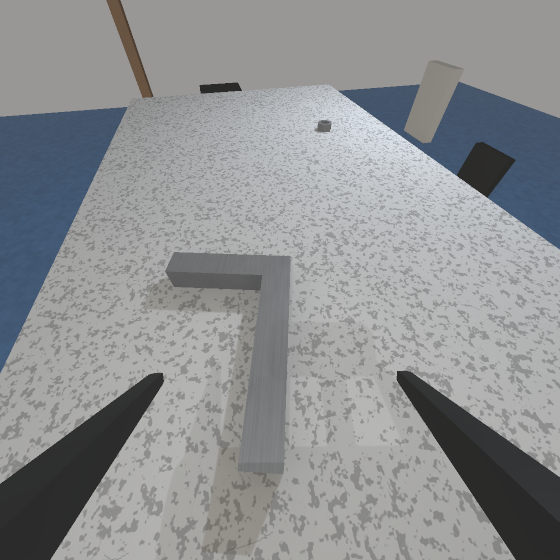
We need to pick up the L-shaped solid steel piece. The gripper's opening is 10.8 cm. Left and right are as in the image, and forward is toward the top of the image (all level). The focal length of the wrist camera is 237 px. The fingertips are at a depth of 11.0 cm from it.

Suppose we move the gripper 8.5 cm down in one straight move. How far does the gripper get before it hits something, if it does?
About 7.6 cm

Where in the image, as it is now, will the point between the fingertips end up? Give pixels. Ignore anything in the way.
(280, 411)
